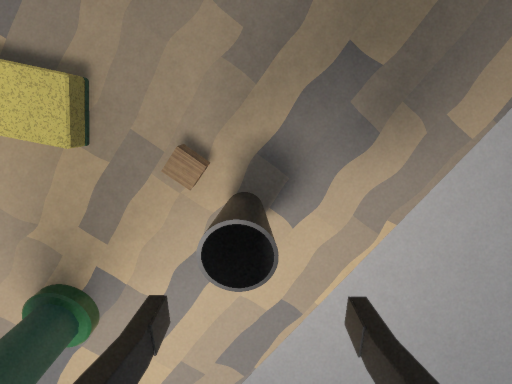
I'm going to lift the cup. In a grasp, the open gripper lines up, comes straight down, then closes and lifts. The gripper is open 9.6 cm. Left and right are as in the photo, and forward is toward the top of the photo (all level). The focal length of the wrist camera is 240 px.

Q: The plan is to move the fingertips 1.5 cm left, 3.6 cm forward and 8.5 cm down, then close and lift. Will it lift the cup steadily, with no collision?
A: No
